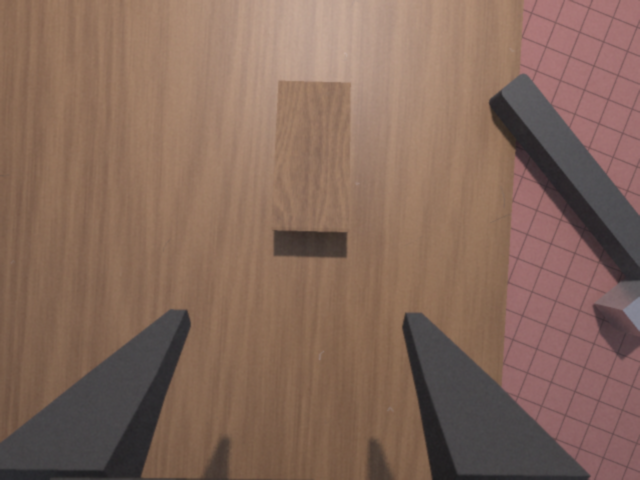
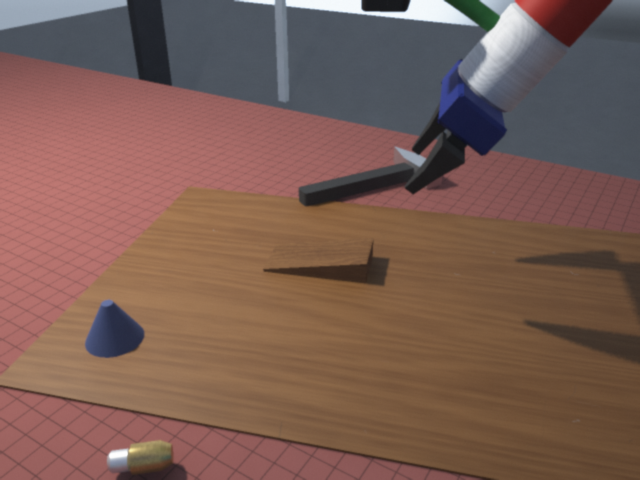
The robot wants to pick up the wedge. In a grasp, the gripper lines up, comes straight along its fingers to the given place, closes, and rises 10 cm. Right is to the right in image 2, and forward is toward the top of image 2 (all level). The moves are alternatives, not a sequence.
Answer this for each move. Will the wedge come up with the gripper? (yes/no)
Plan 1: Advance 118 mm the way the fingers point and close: yes
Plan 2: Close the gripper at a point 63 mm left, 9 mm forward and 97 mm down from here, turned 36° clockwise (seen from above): no
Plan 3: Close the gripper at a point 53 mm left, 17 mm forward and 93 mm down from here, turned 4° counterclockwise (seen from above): yes
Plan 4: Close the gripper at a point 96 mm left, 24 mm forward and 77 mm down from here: no
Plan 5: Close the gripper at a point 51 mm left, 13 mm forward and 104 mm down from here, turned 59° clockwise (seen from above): no
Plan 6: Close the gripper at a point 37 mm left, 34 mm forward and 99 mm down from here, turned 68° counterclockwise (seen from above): no
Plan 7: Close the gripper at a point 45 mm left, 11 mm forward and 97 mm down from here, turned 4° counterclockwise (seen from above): yes
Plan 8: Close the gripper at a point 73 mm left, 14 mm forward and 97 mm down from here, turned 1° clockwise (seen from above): yes
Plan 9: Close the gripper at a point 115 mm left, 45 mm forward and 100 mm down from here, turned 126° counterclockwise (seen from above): no
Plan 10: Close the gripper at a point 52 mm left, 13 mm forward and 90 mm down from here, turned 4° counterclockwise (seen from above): yes
